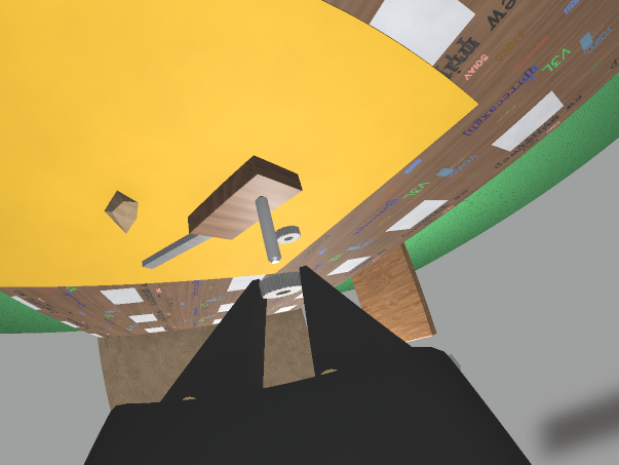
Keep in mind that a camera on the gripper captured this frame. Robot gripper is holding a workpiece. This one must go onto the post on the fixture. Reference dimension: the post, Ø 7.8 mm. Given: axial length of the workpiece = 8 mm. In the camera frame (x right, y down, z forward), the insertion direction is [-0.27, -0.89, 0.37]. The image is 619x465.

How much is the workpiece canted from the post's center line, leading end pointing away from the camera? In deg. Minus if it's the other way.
0
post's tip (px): [275, 261]
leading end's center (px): [279, 279]
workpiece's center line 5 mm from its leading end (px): [282, 287]
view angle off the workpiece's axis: 77 deg
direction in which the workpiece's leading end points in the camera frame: [-0.27, -0.89, 0.36]
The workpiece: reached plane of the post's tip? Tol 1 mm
no
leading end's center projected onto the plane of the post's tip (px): [275, 261]
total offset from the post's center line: 0.0 mm
